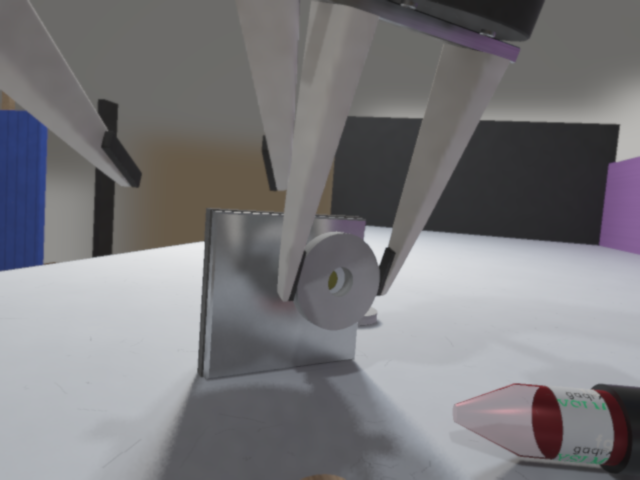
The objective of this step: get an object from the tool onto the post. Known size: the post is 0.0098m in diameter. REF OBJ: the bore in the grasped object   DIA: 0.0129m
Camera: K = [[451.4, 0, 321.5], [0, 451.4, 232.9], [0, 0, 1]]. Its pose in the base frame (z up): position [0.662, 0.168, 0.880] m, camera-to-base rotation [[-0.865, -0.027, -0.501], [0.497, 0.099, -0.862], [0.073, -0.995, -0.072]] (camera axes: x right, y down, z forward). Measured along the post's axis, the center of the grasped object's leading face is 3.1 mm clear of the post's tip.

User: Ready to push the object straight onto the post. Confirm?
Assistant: Yes. It's lined up and straight, so push it straight on.
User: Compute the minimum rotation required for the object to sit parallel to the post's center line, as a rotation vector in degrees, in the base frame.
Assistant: [0, 0, -1]
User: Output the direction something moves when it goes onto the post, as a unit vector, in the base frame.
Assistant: [0.00, -1.00, 0.00]
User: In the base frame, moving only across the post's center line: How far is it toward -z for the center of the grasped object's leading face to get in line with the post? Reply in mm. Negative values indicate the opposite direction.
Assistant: 0.8
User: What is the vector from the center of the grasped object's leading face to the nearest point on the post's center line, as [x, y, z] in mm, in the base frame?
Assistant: [0.2, 0.0, -0.8]
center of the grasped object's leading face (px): (332,279)
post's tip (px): (328,279)
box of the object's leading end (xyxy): [290, 232, 370, 326]
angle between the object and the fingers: 69°
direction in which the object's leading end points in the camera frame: [-0.52, -0.10, 0.85]
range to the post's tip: 20.1 cm
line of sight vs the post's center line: 33°
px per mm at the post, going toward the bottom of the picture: 2.3
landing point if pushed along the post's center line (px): (328,277)
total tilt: 1°
